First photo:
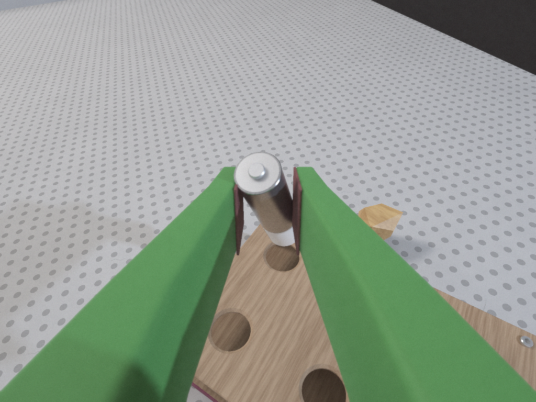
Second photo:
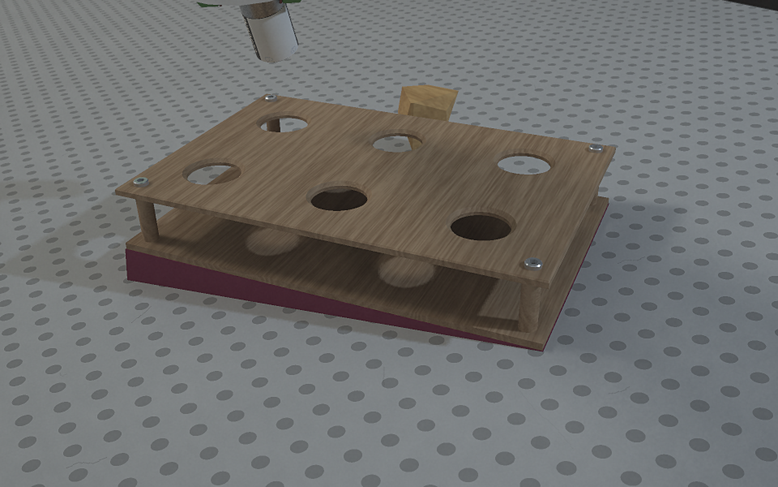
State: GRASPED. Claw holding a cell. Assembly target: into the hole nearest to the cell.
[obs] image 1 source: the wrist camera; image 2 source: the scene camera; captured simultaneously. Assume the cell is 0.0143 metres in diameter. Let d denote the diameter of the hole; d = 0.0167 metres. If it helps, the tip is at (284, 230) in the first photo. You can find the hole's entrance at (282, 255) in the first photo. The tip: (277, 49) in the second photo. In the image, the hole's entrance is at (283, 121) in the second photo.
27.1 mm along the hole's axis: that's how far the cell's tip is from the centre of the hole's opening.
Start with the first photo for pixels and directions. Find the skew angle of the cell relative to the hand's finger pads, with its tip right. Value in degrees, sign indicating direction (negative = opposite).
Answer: 12

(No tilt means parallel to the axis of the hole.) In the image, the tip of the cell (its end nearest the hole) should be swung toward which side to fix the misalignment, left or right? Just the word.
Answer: left

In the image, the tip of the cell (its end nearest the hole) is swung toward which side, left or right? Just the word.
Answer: right

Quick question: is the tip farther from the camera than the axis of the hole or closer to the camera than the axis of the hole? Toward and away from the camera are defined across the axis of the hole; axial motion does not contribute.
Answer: Closer

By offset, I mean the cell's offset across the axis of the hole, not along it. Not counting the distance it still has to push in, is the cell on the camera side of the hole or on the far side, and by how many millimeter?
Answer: On the camera side, 5.0 mm.

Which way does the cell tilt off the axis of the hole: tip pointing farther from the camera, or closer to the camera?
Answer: Farther

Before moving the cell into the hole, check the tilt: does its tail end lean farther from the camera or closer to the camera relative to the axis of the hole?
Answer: Closer
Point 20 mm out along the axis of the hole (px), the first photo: (284, 230)
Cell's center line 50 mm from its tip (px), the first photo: (257, 172)
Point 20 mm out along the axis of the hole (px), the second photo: (279, 65)
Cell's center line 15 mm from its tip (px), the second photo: (264, 10)
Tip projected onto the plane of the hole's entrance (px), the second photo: (283, 126)
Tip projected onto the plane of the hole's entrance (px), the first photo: (282, 264)
